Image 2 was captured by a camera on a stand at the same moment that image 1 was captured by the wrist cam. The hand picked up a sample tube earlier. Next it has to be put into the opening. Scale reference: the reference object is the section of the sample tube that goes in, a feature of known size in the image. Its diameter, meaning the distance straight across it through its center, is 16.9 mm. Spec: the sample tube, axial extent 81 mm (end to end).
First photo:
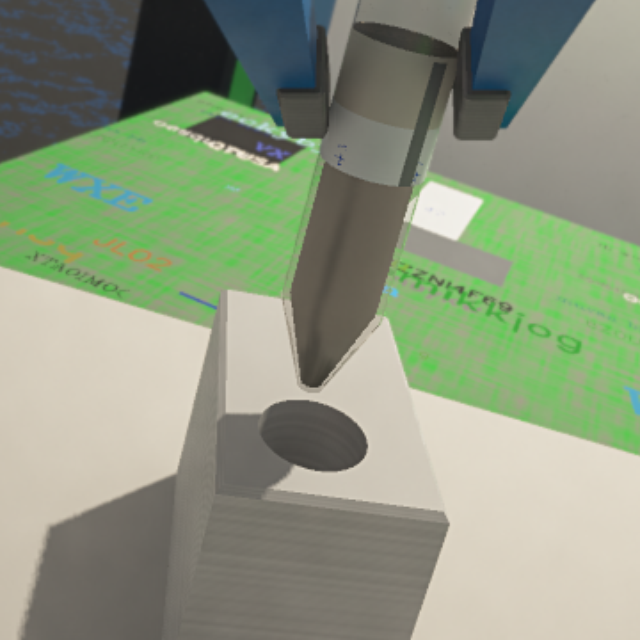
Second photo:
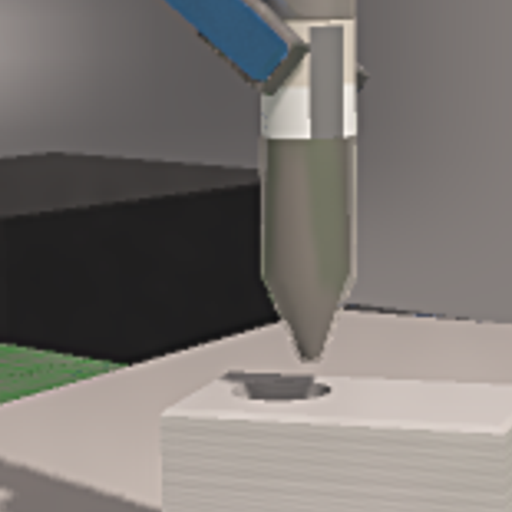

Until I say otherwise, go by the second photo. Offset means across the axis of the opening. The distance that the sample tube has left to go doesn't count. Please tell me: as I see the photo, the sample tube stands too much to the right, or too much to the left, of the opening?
Too much to the right
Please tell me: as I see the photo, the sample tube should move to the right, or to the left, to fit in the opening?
To the left
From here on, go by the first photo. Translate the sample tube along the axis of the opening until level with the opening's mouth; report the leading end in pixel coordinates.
[301, 413]
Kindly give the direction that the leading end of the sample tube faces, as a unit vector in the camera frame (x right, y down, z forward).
[-0.25, 0.93, 0.27]
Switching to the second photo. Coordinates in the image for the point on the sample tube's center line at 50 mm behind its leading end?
[306, 78]
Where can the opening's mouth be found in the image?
[281, 390]
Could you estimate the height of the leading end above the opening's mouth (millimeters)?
6 mm
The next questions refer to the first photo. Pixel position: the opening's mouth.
[313, 433]
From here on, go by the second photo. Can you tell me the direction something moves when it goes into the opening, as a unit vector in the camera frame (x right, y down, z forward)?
[0.02, 0.99, 0.16]
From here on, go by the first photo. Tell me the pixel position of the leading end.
[309, 385]
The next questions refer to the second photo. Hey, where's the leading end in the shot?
[310, 359]
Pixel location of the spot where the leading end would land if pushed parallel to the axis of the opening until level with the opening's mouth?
[310, 390]
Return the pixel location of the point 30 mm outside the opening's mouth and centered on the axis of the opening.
[278, 223]
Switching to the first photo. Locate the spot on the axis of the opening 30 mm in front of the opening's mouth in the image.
[360, 270]
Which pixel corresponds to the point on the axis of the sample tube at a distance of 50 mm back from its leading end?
[388, 103]
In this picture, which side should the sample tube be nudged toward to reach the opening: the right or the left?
It should be nudged toward the right.
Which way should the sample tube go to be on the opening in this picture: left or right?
right
